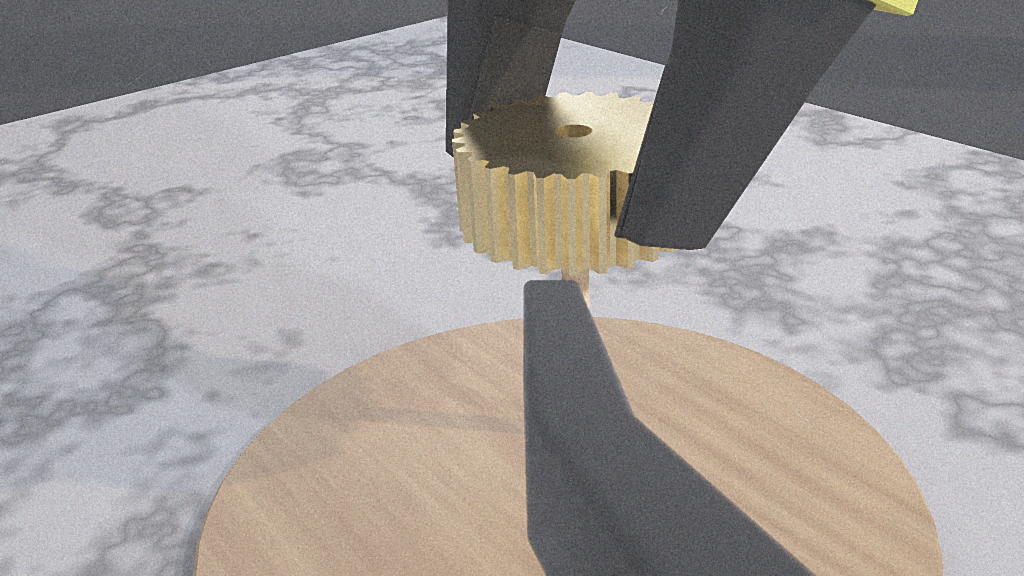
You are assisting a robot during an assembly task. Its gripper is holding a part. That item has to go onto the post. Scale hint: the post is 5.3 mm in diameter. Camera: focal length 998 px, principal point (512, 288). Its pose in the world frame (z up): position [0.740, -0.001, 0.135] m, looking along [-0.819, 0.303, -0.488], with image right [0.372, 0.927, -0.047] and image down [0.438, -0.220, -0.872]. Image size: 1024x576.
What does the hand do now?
It's lined up and straight, so guide it straight on.

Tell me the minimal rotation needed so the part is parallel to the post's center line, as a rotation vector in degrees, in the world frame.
[0, 0, 0]

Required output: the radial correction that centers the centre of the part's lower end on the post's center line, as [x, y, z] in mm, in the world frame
[0.0, -0.2, 0.0]

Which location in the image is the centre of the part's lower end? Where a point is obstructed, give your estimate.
(575, 219)

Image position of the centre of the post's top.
(575, 269)

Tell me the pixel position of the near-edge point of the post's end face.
(575, 276)

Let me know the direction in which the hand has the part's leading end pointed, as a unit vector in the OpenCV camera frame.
[0.05, 0.87, 0.49]

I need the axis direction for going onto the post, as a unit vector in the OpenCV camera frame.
[0.05, 0.87, 0.49]

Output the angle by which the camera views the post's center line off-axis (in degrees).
62 deg

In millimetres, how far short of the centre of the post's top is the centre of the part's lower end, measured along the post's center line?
10.7 mm

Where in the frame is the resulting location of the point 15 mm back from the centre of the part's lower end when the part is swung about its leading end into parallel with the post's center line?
(574, 145)

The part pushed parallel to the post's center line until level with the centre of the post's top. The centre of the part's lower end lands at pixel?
(576, 269)
